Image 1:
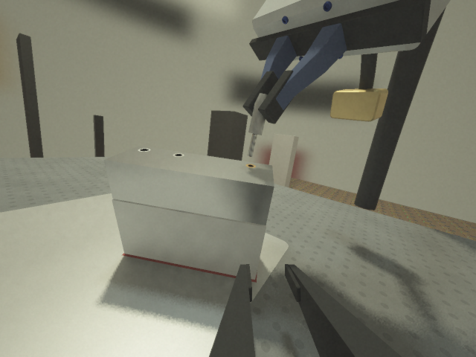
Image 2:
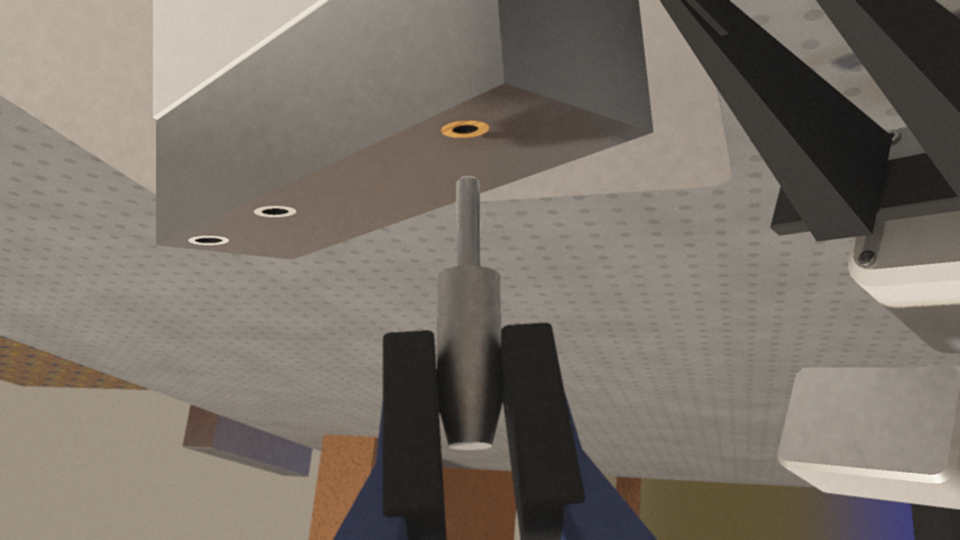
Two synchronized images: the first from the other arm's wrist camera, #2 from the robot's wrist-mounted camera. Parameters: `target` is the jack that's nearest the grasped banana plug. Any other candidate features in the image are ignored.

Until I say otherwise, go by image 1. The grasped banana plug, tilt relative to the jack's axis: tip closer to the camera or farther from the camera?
Closer
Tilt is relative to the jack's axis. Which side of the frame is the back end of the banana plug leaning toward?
Right
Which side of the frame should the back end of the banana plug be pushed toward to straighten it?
Left
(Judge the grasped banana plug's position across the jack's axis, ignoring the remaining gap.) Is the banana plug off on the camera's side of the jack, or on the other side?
the camera's side
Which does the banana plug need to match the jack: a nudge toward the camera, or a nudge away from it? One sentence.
It needs a nudge away from the camera.
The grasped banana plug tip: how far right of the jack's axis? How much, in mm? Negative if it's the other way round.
-2
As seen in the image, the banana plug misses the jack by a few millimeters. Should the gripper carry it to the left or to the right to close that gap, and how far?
To the right, 2 mm
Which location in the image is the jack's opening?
(250, 165)
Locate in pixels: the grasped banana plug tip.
(249, 156)
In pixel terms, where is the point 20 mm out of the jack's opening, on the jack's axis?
(254, 141)
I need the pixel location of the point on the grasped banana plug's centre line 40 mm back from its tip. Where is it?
(262, 103)
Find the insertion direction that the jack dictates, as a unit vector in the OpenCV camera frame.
[-0.10, 0.90, 0.42]
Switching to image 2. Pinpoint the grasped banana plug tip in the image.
(468, 179)
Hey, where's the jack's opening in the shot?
(465, 129)
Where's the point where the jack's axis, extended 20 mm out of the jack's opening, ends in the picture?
(473, 242)
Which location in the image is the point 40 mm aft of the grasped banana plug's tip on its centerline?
(470, 407)
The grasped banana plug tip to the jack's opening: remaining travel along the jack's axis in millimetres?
8 mm
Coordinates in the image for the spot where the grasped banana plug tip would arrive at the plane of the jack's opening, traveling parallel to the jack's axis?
(464, 134)
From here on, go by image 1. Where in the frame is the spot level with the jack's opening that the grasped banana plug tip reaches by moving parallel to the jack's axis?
(248, 166)
